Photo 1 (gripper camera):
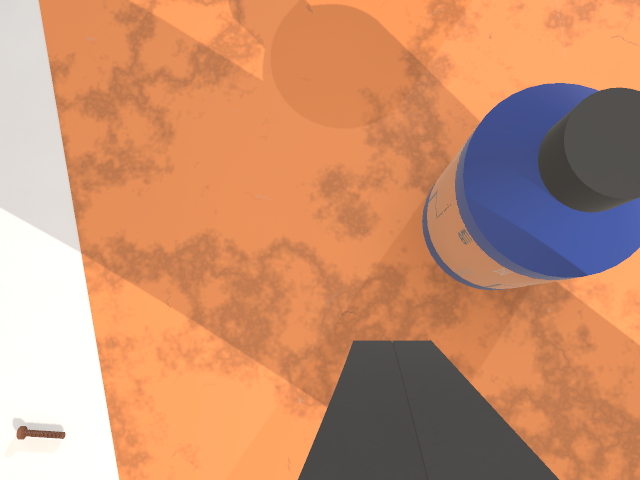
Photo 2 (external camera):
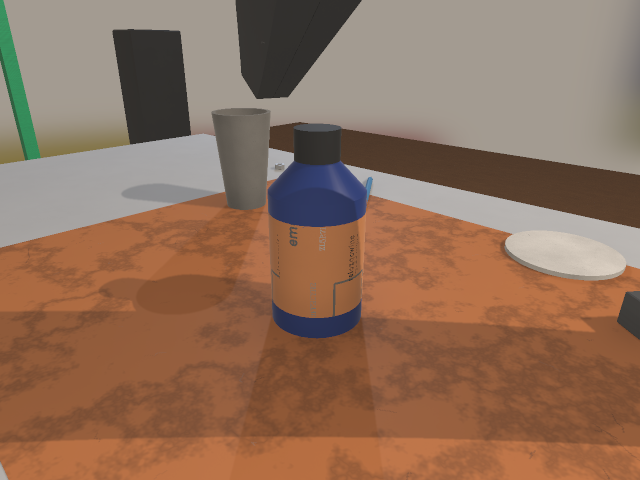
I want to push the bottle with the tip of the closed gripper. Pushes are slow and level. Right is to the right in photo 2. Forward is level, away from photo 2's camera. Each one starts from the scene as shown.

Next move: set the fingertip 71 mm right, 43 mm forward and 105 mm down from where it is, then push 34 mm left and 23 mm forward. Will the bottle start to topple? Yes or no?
No

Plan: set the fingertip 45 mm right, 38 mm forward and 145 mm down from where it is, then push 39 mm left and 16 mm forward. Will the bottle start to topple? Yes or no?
No
